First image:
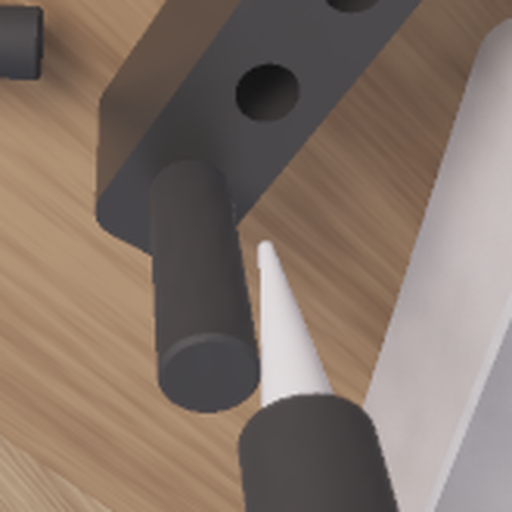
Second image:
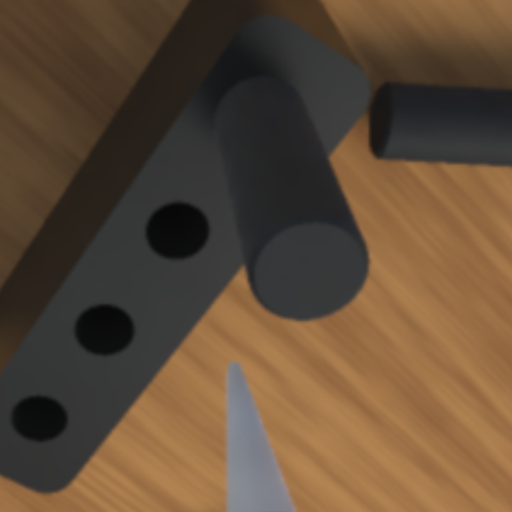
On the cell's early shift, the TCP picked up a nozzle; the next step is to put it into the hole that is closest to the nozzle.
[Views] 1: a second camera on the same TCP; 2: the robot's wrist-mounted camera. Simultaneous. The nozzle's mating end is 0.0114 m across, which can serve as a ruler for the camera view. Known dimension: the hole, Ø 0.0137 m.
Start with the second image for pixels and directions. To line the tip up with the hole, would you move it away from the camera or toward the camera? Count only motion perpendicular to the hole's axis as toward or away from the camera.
Away
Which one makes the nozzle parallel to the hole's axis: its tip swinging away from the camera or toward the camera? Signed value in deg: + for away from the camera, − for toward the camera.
0
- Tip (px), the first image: [266, 247]
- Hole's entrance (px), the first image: [267, 93]
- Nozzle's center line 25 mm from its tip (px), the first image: [284, 337]
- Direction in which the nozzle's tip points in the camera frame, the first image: [0.00, -0.56, 0.83]
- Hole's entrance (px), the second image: [177, 231]
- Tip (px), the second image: [234, 367]
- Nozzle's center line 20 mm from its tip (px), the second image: [246, 438]
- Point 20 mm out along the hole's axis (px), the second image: [182, 276]
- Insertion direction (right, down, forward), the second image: [0.00, -0.56, 0.83]
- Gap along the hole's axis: 56.3 mm
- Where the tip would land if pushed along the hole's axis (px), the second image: [208, 221]
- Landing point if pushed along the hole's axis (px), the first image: [236, 102]
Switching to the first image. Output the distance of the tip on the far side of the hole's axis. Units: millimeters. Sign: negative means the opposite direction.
0.4
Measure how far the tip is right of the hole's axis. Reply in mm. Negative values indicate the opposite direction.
-6.8
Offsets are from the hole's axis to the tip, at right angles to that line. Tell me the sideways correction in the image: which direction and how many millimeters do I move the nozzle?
Right, 6.8 mm
